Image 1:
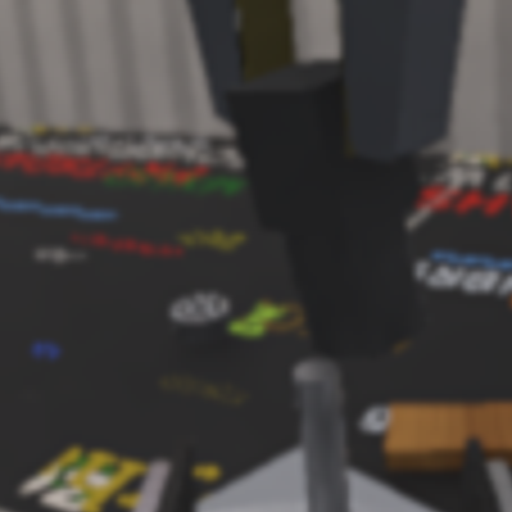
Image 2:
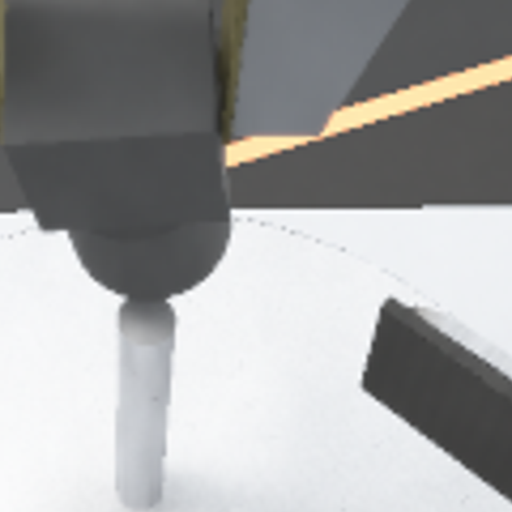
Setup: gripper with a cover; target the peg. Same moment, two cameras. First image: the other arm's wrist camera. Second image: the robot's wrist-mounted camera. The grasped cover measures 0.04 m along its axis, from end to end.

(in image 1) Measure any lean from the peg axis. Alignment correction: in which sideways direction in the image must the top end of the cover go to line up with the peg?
Right
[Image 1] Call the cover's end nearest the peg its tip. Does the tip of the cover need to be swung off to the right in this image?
No.
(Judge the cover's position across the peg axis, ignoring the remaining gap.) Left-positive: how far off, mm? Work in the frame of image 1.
-8.0 mm
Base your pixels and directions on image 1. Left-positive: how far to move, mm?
8.0 mm
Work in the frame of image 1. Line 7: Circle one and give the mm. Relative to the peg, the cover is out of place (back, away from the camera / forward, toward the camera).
Back, away from the camera, 6.3 mm
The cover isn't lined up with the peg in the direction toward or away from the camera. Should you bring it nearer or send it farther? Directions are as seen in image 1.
Nearer
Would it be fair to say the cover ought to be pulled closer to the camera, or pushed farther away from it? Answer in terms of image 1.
pulled
